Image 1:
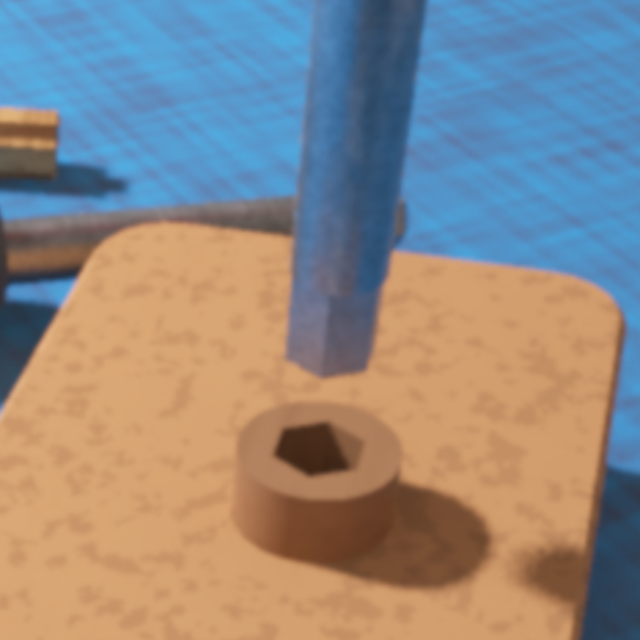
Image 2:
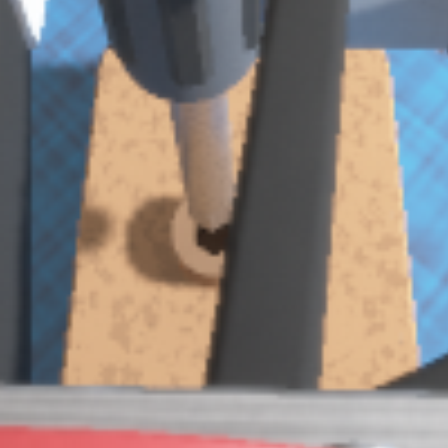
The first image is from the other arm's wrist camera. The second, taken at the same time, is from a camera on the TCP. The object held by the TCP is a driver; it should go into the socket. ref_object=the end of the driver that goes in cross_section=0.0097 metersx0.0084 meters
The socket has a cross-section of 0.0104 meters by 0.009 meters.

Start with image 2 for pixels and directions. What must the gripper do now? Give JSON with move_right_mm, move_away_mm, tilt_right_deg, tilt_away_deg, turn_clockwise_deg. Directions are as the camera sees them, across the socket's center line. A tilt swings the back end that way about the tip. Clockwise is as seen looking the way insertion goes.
{"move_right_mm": 0.0, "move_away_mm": -0.2, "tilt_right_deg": 0, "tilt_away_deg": 0, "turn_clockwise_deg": 0}
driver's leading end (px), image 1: x=329, y=357
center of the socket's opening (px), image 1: x=318, y=448
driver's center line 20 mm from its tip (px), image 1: x=350, y=174
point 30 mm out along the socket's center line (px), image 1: x=349, y=188
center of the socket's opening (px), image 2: x=215, y=229
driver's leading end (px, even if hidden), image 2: x=212, y=207
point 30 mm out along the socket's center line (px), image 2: x=206, y=170
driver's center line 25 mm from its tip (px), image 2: x=205, y=154
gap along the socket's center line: 11.6 mm
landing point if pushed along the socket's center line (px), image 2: x=215, y=228
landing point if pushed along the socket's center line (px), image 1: x=318, y=449
